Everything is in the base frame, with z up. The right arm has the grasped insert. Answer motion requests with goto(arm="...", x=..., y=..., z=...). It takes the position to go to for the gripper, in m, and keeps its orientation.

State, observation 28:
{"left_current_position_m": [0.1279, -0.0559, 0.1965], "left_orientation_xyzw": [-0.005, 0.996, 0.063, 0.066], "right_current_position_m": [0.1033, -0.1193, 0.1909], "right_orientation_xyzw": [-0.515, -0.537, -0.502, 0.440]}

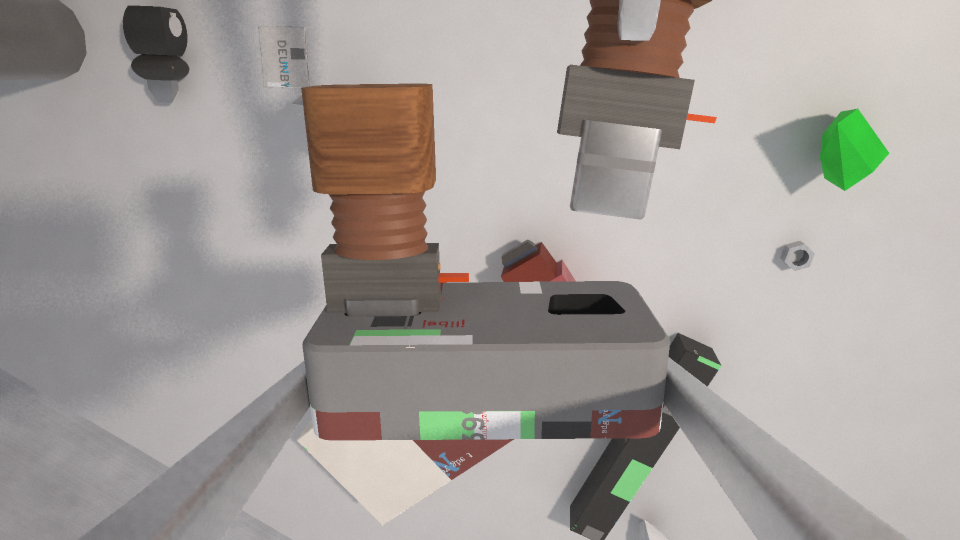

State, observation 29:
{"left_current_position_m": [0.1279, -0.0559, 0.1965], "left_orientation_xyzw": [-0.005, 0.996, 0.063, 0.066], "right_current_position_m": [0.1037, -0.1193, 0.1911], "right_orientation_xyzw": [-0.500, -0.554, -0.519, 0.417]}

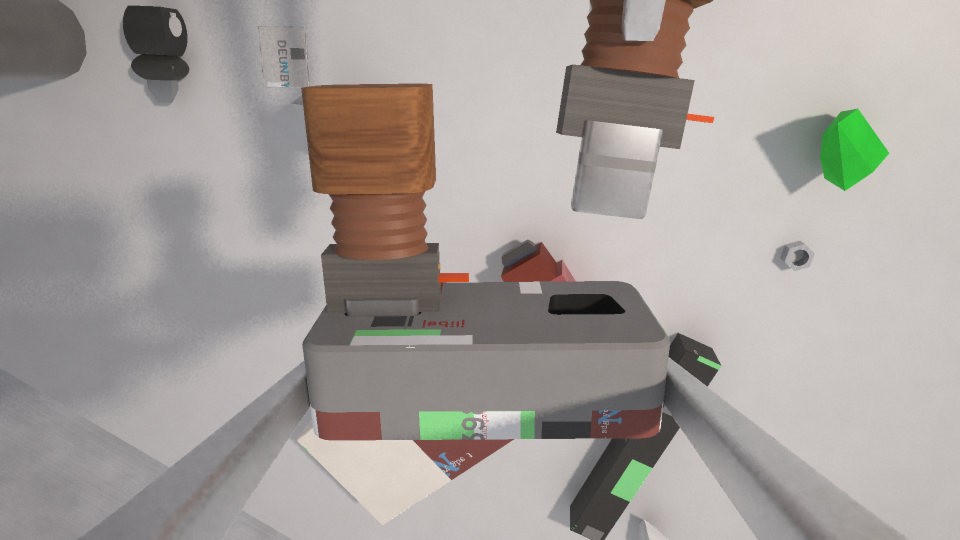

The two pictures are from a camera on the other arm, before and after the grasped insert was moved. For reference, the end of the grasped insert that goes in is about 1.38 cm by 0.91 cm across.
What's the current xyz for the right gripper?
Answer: [0.1037, -0.1193, 0.1911]
